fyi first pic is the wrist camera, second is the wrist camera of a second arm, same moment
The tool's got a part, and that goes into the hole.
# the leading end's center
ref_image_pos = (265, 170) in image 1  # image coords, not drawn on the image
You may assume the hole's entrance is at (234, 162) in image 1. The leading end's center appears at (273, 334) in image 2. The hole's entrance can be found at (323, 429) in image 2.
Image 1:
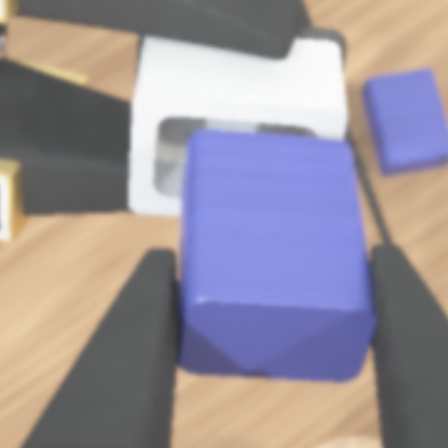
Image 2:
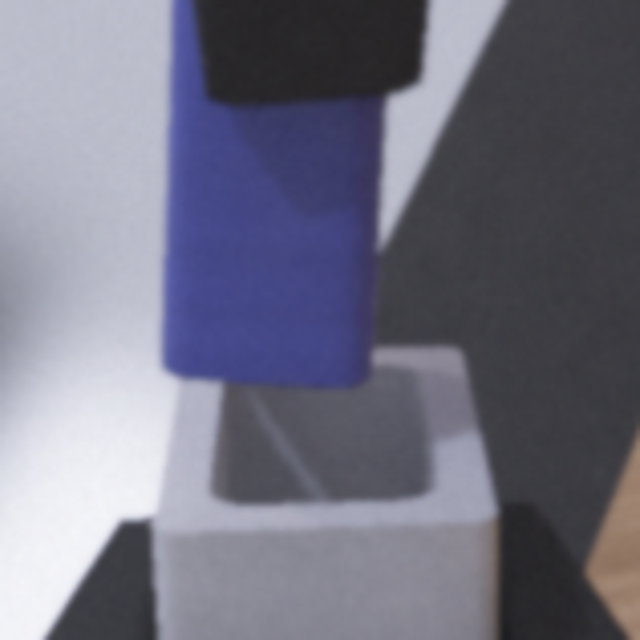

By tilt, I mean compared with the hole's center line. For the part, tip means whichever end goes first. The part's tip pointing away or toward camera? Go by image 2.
toward
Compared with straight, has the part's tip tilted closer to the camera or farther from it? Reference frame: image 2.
Closer to the camera.
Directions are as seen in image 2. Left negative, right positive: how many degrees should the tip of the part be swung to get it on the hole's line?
5°
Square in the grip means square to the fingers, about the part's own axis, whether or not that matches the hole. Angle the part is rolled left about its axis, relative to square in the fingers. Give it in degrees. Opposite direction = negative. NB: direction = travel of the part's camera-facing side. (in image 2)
+10
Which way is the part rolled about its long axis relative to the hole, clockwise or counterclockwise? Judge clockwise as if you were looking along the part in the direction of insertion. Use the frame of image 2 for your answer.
clockwise
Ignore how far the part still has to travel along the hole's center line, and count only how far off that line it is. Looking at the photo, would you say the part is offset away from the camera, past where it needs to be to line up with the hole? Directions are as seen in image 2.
Yes
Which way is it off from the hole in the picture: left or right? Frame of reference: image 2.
Left
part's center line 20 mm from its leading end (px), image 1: (271, 263)
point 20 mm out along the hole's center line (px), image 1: (231, 242)
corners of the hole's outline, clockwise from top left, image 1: (156, 113), (321, 127), (309, 209), (151, 196)
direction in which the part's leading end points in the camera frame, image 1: [-0.04, -0.60, 0.80]
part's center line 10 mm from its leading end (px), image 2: (279, 218)
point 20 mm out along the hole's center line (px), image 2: (314, 194)
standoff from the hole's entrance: 6.6 mm
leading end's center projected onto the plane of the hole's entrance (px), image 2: (277, 407)
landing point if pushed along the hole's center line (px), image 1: (265, 146)
